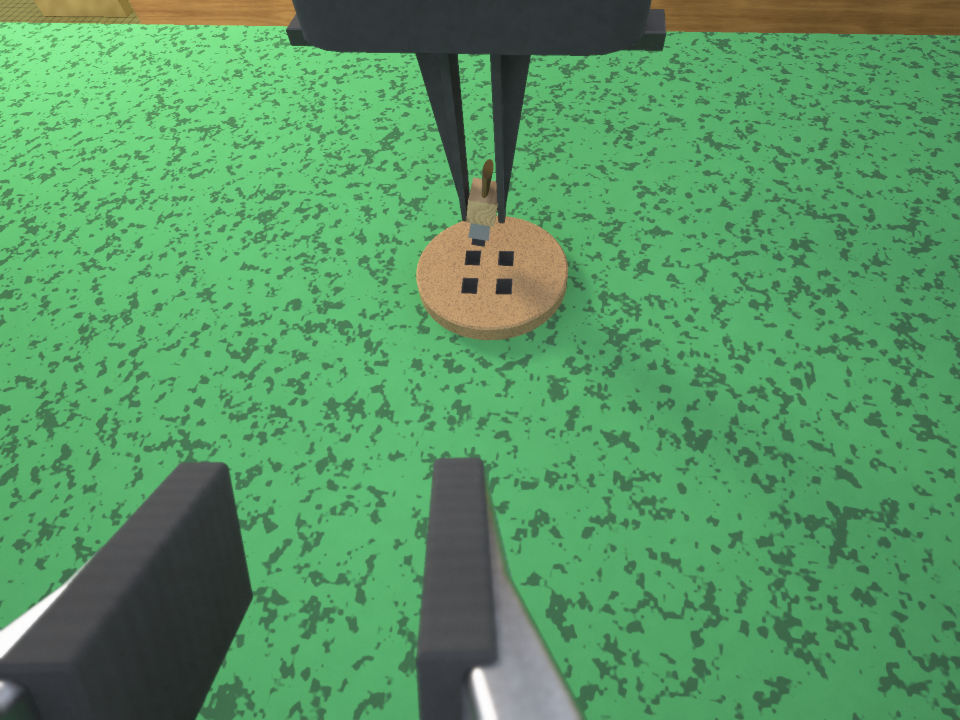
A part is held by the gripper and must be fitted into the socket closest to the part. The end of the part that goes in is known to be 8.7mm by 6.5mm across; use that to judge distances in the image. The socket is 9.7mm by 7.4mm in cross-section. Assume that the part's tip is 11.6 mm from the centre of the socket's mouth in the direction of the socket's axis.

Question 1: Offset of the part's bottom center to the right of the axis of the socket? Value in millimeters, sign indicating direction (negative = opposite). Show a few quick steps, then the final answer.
Bottom at (479,239), socket at (472,257)
Gap along the axis ≈ 11.6 mm
Pushed straight in, it lands at (480,256)
Its miss has a component of 7.7 px right
Scale that way ≈ 1.97 px/mm
Offset = 7.7 / 1.97 = 3.9 mm
Answer: +3.9
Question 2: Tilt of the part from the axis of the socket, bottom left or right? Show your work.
Bottom at (479,239)
30 mm back along its center line: (485,192)
If it were straight, that would be at (474,190)
The difference has a component of 10.0 px right
At about 2.26 px/mm, that's 10.0 / 2.26 = 4.4 mm
Its tail end leans asin(4.4 / 30) = 8° that way, so its bottom points left
Answer: Left
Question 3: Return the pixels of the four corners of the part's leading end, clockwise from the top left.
(474,232), (486,234), (484,246), (471,244)
